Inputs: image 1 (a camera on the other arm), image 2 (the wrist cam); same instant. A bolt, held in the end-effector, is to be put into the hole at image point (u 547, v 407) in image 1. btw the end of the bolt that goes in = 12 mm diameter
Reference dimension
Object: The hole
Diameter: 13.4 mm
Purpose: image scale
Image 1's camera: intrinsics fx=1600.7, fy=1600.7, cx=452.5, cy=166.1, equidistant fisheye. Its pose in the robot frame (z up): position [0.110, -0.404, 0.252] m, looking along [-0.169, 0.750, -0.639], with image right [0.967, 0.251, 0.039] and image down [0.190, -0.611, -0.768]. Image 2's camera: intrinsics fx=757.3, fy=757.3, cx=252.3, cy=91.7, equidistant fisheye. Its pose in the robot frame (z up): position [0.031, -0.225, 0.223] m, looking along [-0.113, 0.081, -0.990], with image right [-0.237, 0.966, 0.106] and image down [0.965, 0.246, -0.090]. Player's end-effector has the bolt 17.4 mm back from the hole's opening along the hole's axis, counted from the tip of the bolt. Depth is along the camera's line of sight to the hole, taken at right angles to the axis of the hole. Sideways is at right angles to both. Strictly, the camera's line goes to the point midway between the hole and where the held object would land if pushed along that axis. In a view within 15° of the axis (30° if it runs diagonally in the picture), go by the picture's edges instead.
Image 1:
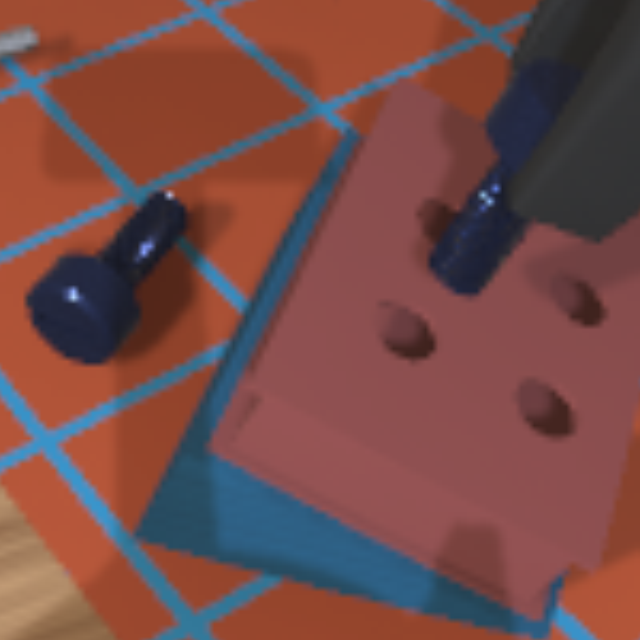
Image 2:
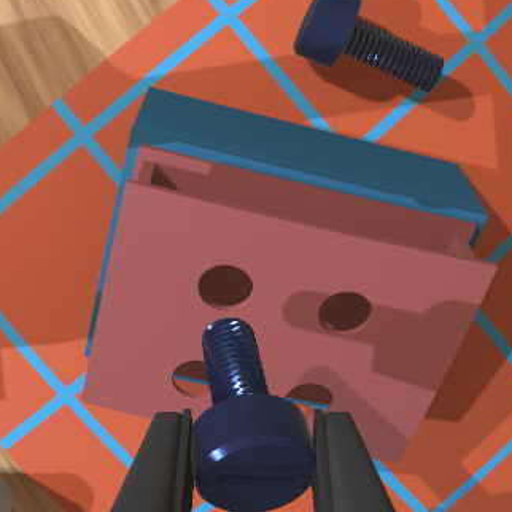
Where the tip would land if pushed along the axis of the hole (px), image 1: (414, 327)
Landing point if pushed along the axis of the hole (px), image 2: (229, 293)
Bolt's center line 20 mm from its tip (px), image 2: (240, 399)
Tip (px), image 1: (455, 273)
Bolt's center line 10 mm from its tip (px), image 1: (483, 234)
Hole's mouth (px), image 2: (197, 379)
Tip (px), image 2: (227, 336)
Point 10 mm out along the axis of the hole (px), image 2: (194, 405)

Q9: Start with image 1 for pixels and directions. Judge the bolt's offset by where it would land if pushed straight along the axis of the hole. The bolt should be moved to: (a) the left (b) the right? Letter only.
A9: b

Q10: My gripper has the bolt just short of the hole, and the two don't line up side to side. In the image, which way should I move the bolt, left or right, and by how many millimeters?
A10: Right, 28.5 mm
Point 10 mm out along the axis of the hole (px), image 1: (573, 378)

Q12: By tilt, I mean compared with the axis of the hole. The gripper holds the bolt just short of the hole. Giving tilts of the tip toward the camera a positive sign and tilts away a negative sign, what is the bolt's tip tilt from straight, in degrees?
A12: +10°

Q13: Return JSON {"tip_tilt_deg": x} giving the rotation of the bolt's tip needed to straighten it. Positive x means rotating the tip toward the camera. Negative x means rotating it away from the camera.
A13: {"tip_tilt_deg": -10}
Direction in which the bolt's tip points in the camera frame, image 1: [-0.49, 0.71, 0.51]
